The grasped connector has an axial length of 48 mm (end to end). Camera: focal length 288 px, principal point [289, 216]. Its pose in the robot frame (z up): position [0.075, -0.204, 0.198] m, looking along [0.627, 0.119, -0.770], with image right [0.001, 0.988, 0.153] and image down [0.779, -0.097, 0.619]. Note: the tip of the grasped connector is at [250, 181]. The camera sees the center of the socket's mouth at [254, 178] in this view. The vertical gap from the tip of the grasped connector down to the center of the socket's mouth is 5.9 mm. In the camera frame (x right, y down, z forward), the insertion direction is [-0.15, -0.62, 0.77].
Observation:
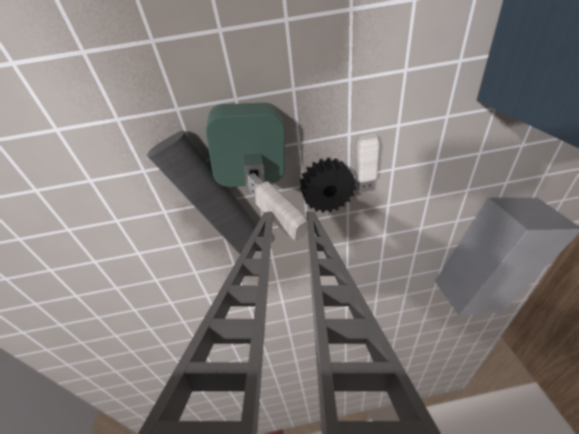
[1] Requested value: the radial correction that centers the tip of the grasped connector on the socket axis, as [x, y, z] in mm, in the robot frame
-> [1.7, 2.7, 0.0]
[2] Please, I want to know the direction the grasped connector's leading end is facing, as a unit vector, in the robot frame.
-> [-0.17, -0.50, -0.85]
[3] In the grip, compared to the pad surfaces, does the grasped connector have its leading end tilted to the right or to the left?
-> Left
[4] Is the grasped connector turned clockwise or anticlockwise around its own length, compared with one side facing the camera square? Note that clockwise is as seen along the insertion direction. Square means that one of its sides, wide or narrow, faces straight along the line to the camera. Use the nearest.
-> Clockwise
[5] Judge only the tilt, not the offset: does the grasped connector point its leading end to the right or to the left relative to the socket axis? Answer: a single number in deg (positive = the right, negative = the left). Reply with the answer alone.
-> -30.0
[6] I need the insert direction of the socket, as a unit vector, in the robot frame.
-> [0.00, 0.00, -1.00]
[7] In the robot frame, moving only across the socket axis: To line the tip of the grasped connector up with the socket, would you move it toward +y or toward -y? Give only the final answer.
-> +y
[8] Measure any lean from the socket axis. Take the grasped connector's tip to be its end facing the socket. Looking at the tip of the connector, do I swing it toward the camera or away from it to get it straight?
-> Away
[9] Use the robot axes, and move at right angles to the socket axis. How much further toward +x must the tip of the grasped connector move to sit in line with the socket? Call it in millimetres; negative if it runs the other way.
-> 1.7
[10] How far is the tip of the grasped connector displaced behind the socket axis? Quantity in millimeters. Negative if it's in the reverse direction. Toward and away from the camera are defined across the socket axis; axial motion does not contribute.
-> -1.8
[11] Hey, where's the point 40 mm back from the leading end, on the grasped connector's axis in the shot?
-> [291, 221]
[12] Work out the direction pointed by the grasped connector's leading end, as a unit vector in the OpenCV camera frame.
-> [-0.63, -0.61, 0.49]
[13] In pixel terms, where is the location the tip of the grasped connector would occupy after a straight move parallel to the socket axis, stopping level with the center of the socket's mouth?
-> [250, 176]
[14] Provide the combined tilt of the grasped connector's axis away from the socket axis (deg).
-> 31.9°
